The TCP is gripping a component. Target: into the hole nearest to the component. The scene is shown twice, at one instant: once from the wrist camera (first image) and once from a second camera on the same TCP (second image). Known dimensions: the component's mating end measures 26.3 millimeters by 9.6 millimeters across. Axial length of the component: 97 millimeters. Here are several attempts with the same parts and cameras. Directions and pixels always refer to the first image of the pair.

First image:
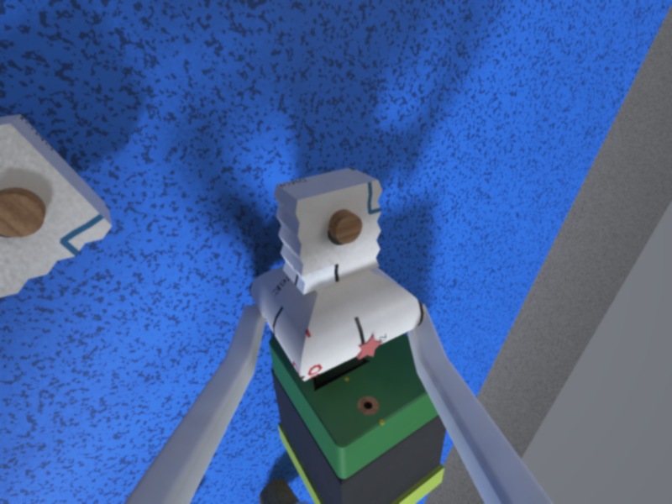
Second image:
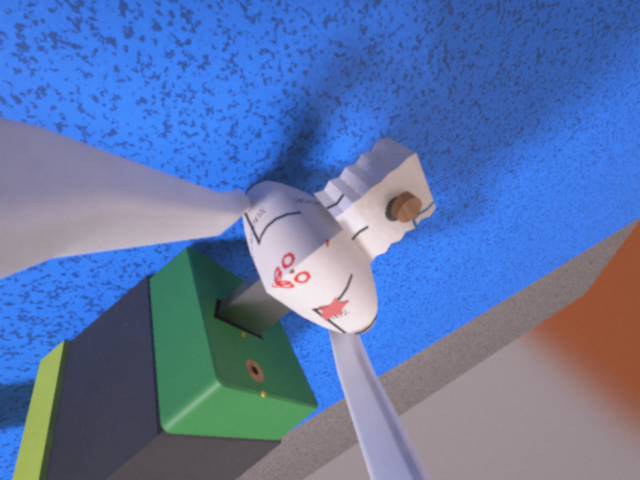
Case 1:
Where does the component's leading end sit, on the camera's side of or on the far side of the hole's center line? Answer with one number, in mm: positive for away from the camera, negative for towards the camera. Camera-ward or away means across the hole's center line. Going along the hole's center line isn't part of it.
-0.8
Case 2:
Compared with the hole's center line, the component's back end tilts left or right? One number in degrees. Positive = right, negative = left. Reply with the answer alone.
1
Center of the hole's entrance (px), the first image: (335, 366)
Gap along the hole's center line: 0.2 mm

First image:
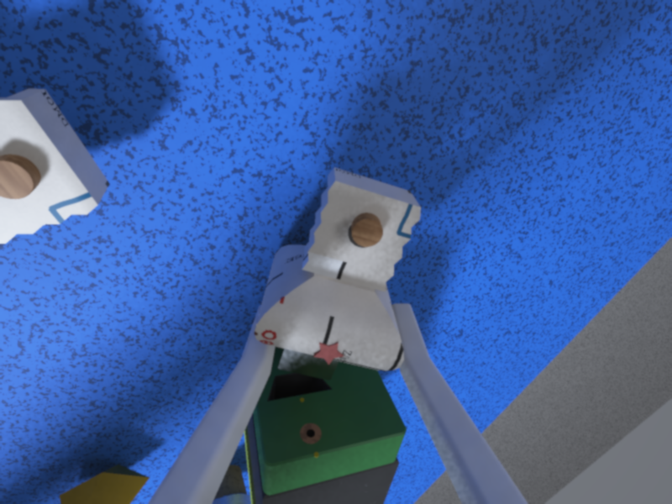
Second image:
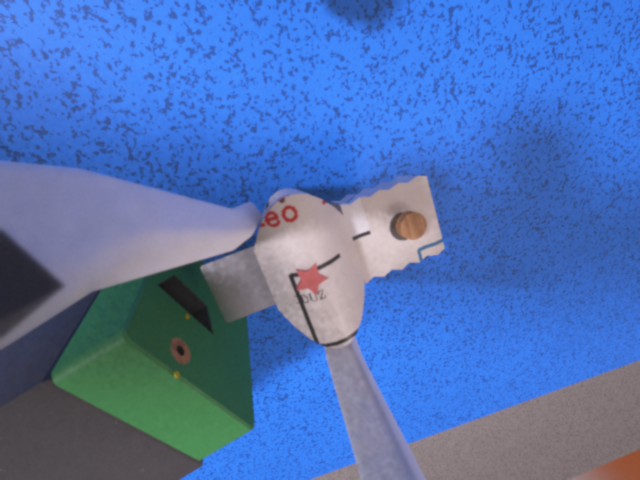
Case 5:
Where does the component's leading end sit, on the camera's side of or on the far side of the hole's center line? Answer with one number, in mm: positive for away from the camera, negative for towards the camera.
1.7
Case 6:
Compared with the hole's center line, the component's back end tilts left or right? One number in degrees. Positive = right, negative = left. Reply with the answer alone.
11
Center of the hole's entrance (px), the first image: (297, 383)
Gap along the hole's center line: 10.1 mm

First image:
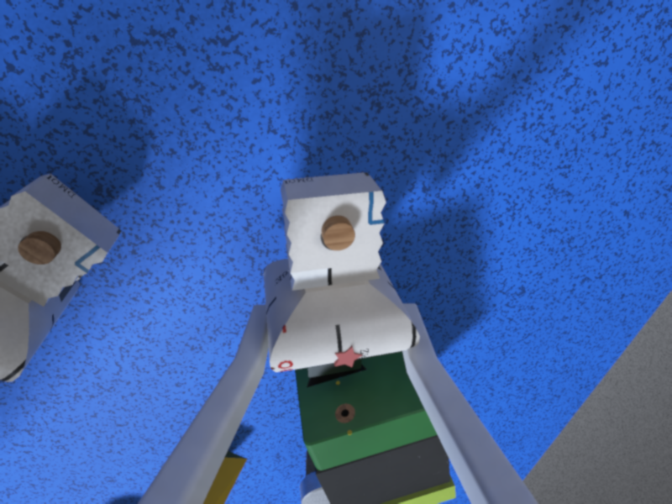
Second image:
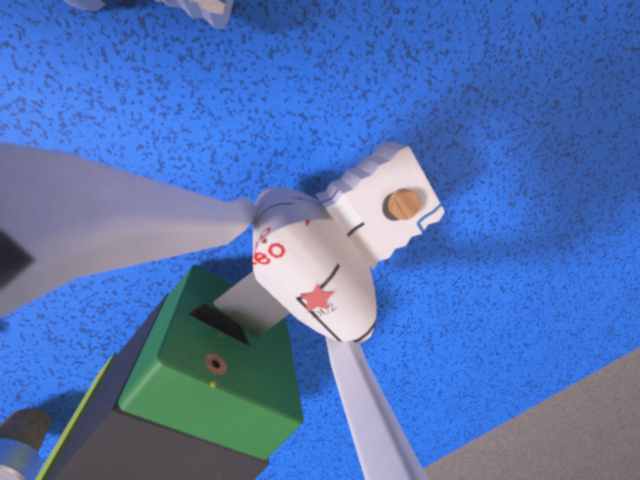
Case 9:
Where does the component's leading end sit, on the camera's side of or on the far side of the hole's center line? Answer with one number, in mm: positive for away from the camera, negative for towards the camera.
-6.7
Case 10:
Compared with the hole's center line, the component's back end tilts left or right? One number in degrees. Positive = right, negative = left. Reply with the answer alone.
11
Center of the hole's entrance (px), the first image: (334, 368)
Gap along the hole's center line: 10.3 mm

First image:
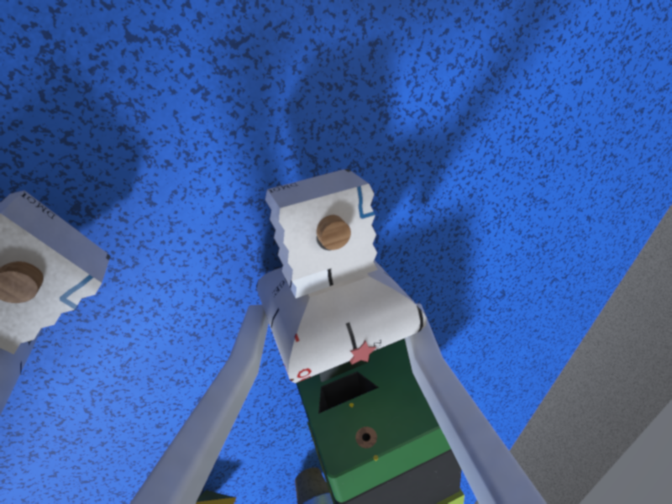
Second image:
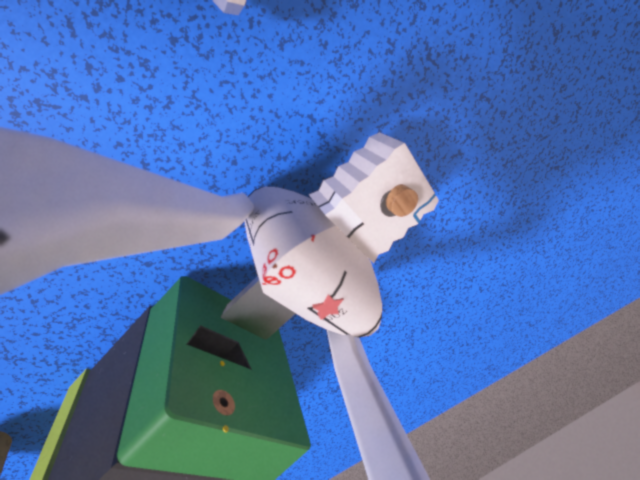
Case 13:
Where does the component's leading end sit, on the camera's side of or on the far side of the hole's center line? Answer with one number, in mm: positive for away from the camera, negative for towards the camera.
5.5
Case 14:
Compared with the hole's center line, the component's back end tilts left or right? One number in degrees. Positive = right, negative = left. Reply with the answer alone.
3
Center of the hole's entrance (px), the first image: (344, 389)
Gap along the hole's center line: 11.5 mm

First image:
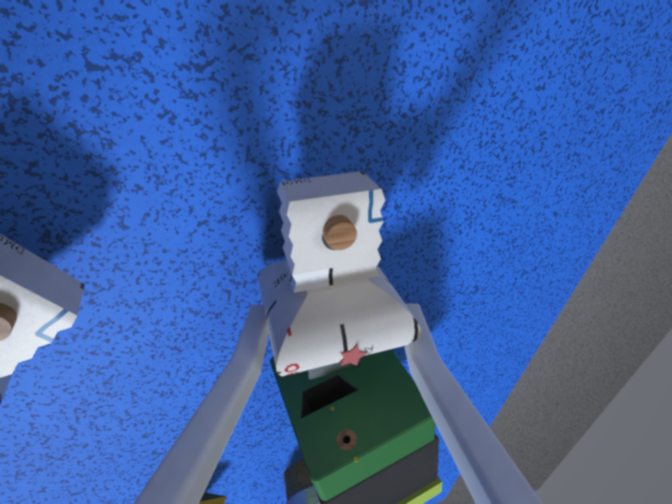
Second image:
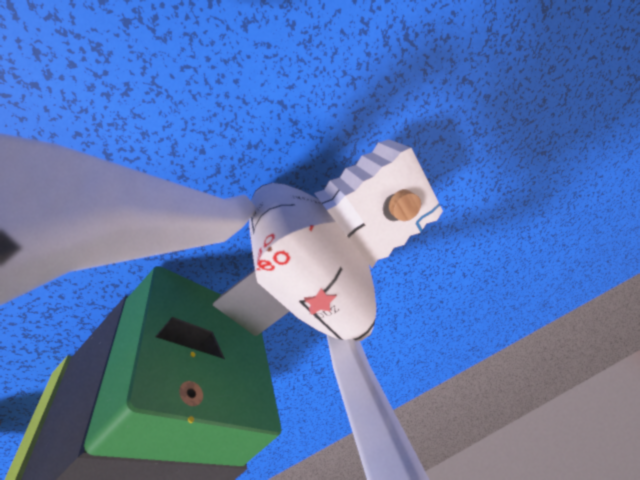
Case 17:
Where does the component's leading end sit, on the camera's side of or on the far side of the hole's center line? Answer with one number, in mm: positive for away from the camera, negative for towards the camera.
1.5
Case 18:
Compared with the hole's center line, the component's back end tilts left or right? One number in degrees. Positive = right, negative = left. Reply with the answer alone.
9
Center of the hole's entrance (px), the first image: (325, 393)
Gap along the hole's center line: 18.5 mm
